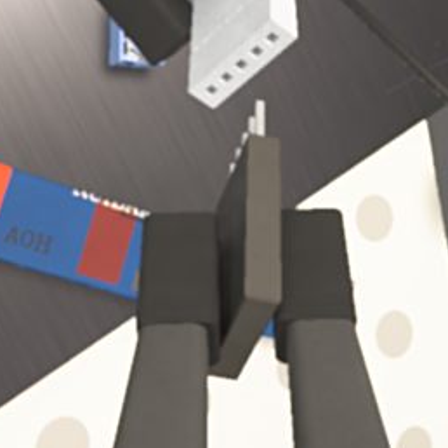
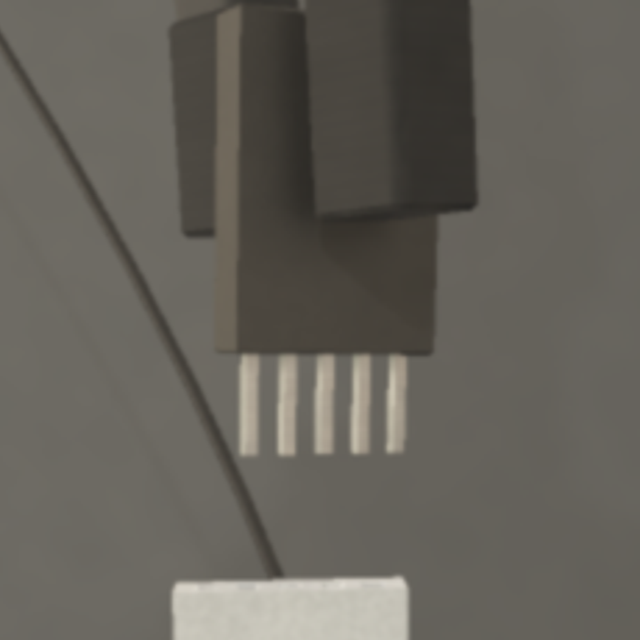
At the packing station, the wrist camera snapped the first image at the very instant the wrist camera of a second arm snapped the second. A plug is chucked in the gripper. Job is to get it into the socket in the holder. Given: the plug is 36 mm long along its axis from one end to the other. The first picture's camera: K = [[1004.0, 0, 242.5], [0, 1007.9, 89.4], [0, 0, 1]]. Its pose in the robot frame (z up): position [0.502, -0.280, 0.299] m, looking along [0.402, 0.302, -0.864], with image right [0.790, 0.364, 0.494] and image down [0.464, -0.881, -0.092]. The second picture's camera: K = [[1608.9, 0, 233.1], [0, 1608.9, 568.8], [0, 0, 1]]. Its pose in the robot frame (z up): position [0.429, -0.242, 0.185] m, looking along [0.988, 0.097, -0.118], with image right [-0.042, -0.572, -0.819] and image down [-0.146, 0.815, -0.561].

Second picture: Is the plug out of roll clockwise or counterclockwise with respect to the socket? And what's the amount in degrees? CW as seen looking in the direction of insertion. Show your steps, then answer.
Across its tip, its midline runs from (242, 455) to (400, 452)
Matched to the socket, that would run from (235, 452) to (412, 454)
So it's rolled about 26° counterclockwise
=> counterclockwise, 26 degrees
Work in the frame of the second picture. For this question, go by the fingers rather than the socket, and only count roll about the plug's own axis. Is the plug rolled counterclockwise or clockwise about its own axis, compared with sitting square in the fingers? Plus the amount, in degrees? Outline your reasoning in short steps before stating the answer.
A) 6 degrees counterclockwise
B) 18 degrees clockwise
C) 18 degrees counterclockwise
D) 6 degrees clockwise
Across its tip, its midline runs from (242, 455) to (400, 452)
Square in the fingers, that would run from (258, 456) to (384, 450)
So it's rolled about 18° clockwise
=> B
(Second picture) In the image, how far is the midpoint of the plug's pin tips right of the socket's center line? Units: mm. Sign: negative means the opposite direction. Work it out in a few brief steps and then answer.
Tip at (323, 453), socket at (289, 585)
Gap along the axis ≈ 10.7 mm
Pushed straight in, it lands at (326, 577)
Its miss has a component of 36.7 px right
Scale that way ≈ 11.79 px/mm
Offset = 36.7 / 11.79 = 3.1 mm
=> 3.1
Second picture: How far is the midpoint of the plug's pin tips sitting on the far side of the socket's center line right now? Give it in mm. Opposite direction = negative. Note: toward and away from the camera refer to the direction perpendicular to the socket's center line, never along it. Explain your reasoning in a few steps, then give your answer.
The second picture: tip at (323, 453), socket at (289, 585)
The first picture: tip at (246, 135), socket at (241, 65)
Let g be the gap along the axis, d the offset away from the second picture's camera, and s the offset to the right in the second picture
s ≈ 3.1 mm
In the second picture it looks 11.1 mm out along the axis: 0.99 g + 0.16 d = 11.1
In the first picture it looks 0.7 mm across the axis (right is positive): 0.74 d - 0.68 s = 0.7
Solving: g = 10.6 mm, d = 3.8 mm
=> 3.8
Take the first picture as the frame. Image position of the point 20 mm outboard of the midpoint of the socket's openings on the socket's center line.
(241, 156)
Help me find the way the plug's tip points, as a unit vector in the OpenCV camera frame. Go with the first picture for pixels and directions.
[0.02, -0.68, 0.73]
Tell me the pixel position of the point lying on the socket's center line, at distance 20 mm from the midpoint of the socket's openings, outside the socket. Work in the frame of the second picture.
(283, 344)
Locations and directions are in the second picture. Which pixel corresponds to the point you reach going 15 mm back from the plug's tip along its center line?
(327, 274)
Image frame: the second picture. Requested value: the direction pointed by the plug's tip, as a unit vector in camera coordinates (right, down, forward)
[-0.01, 0.99, 0.14]
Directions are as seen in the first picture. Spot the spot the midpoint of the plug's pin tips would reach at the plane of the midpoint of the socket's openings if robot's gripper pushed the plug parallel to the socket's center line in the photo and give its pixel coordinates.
(245, 89)
